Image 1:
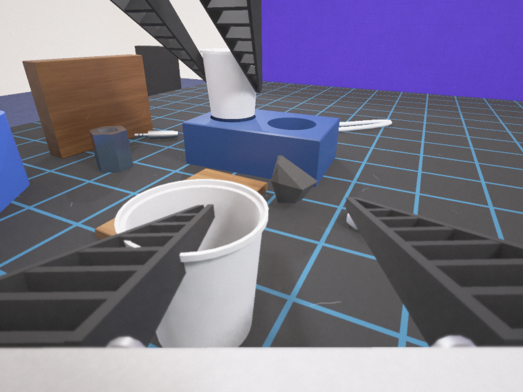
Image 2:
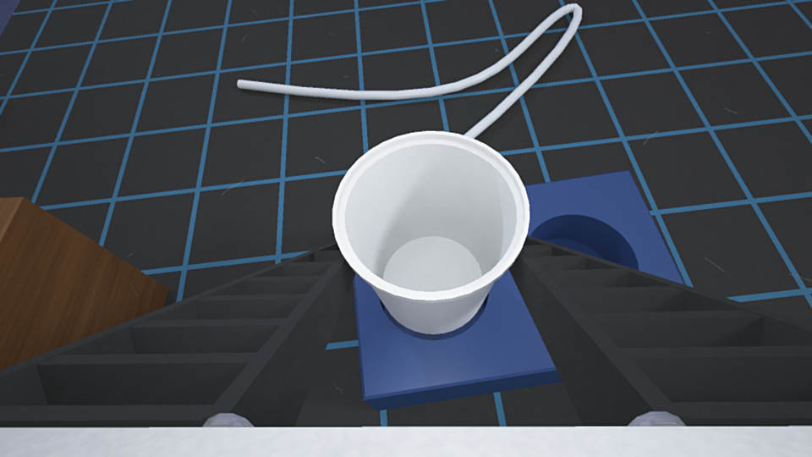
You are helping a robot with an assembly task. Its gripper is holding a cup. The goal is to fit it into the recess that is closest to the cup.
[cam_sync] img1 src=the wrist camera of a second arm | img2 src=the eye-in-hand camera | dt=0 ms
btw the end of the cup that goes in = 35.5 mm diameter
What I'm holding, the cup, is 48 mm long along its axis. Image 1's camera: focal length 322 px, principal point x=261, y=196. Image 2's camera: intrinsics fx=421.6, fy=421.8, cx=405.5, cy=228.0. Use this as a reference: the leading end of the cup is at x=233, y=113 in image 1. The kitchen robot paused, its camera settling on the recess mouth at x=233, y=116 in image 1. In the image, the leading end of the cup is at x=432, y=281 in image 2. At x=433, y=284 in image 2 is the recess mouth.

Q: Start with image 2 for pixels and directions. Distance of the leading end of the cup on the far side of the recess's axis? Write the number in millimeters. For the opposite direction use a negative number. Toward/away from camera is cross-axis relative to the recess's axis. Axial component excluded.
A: 0.3
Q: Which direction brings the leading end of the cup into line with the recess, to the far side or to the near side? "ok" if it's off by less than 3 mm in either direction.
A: ok
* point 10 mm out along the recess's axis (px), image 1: x=232, y=104
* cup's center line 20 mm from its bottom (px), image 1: x=232, y=88
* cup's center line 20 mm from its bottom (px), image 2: x=431, y=256
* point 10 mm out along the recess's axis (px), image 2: x=432, y=273
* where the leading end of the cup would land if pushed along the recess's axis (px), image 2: x=432, y=284
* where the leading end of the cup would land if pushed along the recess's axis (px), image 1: x=233, y=116
